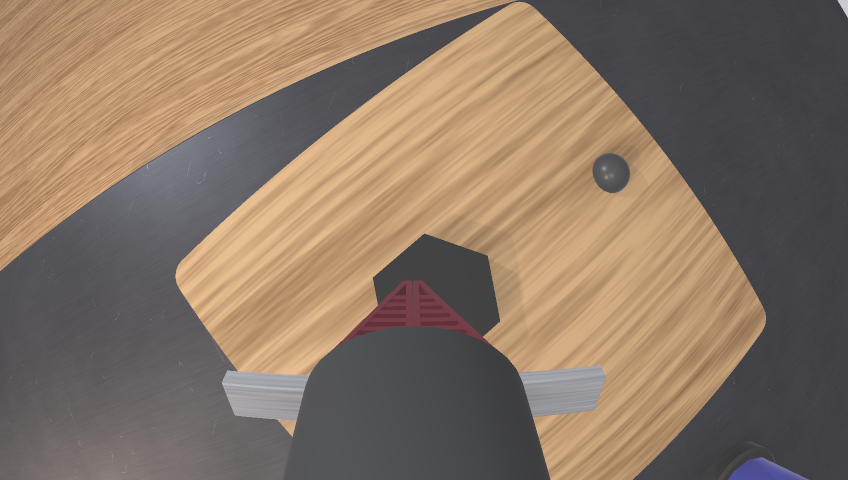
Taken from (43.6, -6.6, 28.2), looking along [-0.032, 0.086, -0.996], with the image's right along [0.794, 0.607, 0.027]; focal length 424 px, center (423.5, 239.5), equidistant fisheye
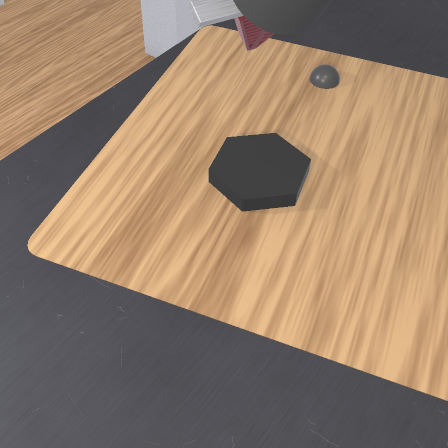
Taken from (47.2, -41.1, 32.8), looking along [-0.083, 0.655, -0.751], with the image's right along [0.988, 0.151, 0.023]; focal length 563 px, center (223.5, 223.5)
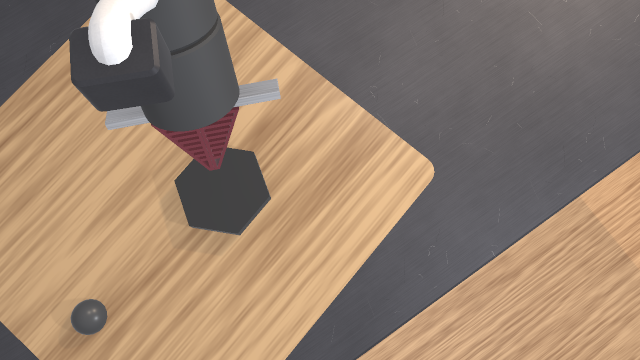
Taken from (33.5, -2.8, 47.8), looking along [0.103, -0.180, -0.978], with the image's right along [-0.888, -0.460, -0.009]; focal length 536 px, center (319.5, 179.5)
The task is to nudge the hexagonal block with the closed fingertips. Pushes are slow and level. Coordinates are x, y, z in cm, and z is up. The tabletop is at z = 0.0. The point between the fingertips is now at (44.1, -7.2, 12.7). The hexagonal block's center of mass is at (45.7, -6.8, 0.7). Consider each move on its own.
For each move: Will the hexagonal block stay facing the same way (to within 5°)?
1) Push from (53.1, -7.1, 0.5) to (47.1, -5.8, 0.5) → No.
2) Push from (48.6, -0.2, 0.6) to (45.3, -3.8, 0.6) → No.
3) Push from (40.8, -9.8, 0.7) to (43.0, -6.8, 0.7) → No.
